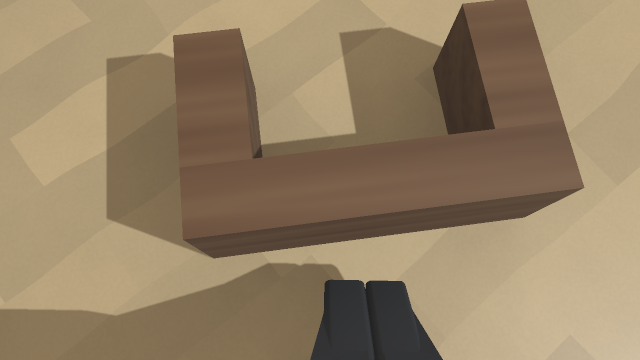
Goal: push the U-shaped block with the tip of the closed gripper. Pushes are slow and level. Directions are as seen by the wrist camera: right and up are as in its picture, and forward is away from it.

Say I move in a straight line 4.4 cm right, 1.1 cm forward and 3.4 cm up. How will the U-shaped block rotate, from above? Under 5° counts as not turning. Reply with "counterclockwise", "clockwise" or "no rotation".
counterclockwise

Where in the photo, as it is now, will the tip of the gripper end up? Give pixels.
[544, 149]

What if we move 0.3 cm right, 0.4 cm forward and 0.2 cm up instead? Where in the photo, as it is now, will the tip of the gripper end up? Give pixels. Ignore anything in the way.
[375, 292]
